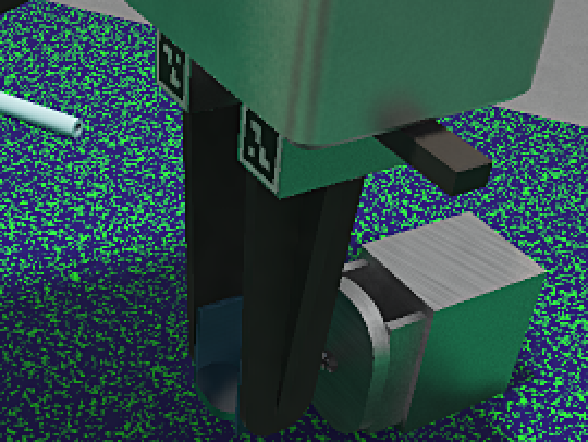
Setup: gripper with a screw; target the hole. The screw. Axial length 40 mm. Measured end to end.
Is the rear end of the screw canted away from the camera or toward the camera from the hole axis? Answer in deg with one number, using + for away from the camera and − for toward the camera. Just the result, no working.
1

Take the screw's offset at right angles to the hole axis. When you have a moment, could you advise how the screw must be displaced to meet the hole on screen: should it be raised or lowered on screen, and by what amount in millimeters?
Lowered, 1 mm

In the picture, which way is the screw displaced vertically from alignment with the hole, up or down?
Up

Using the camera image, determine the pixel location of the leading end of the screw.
(323, 359)

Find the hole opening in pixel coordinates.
(329, 361)

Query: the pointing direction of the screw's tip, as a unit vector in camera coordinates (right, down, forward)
[0.88, -0.27, 0.39]

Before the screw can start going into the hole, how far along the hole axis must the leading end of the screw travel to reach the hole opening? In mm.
2 mm

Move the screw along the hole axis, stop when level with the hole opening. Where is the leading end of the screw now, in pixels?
(328, 358)
